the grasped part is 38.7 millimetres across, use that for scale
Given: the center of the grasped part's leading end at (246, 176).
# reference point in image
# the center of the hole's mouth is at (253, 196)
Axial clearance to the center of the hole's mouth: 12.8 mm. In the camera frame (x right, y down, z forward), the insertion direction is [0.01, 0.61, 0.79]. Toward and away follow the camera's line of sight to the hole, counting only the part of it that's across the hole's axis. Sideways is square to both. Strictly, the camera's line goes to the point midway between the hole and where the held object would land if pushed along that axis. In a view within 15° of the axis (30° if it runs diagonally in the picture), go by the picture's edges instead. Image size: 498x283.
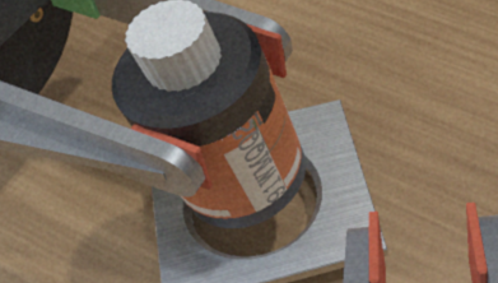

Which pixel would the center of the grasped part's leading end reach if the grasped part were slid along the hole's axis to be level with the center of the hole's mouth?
(253, 197)

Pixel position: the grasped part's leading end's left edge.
(193, 197)

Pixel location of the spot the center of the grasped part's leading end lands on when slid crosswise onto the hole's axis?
(245, 174)

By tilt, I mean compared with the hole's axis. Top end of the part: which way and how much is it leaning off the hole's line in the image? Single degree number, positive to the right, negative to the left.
-6.1°

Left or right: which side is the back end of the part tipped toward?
Left

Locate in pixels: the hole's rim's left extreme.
(190, 218)

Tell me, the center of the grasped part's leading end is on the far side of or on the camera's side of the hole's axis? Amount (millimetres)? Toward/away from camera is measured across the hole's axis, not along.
Camera's side, 0.5 mm

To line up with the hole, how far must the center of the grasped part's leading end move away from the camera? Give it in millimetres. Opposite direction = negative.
0.5

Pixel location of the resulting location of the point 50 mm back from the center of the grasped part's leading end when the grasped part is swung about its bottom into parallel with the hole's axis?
(210, 68)

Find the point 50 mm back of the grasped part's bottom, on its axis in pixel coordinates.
(190, 73)

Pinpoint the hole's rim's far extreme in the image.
(237, 149)

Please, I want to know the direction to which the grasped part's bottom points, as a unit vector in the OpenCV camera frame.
[0.11, 0.59, 0.80]
